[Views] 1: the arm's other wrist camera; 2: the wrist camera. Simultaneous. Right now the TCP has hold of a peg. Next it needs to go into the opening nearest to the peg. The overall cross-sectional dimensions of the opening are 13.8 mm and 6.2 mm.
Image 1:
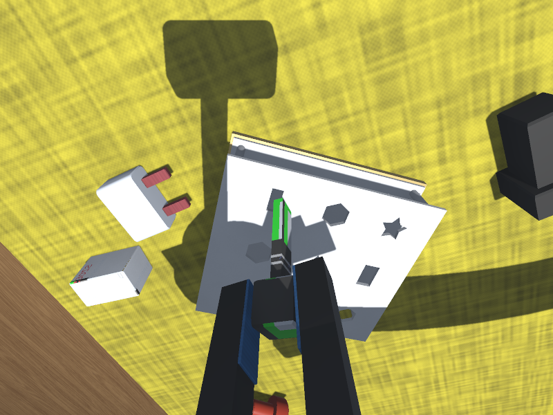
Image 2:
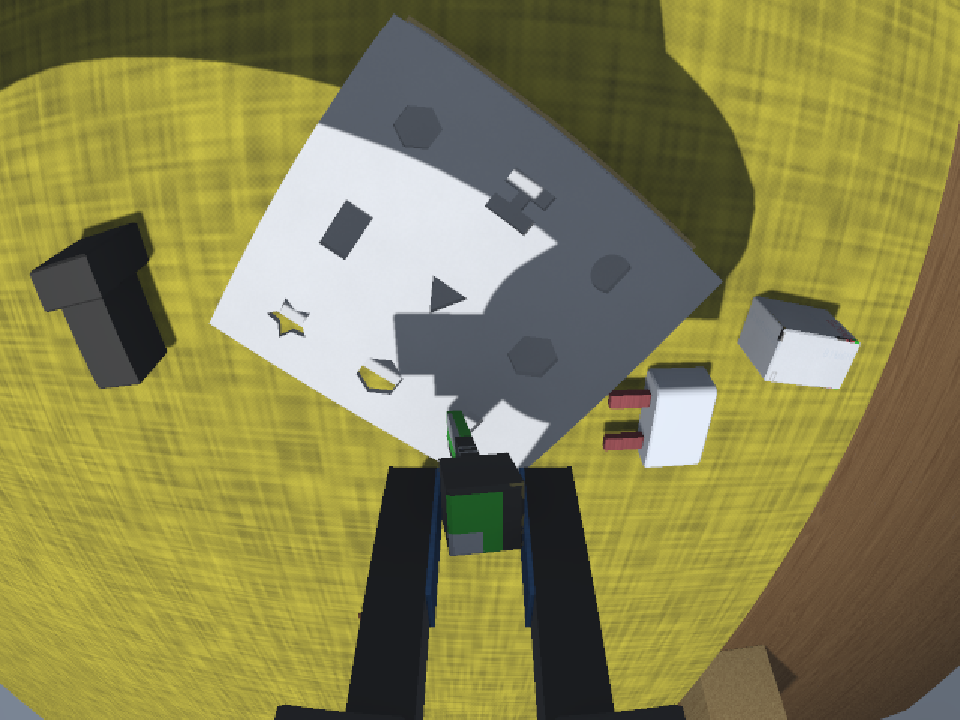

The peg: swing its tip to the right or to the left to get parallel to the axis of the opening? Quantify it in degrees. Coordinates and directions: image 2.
right, 8.2 degrees
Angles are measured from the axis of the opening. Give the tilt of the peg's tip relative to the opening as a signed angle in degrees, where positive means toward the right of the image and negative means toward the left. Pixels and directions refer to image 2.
-8.2°
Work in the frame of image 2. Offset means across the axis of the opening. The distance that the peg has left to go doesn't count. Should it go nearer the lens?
No
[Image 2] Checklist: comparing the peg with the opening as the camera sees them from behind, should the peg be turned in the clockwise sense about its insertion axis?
Yes
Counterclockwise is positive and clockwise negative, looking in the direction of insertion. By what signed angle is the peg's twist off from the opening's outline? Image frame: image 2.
+37.3°
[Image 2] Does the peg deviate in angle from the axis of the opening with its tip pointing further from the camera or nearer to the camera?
further
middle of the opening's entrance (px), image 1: [274, 200]
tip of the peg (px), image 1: [282, 206]
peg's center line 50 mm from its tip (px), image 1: [280, 297]
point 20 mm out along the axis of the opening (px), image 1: [274, 220]
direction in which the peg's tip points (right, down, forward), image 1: [0.03, -0.78, 0.63]
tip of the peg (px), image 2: [454, 428]
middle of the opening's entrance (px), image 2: [464, 427]
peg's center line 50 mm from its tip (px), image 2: [476, 494]
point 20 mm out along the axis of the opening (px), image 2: [462, 467]
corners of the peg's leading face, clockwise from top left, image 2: [446, 411], [461, 409], [462, 445], [447, 446]
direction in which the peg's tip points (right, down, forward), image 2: [-0.16, -0.21, 0.96]
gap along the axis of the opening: 3.7 mm
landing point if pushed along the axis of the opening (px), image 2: [454, 421]
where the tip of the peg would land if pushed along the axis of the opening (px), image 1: [282, 202]
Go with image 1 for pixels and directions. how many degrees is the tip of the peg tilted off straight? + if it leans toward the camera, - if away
+21.4°
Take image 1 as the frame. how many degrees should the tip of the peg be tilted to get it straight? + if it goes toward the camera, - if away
-21.4°
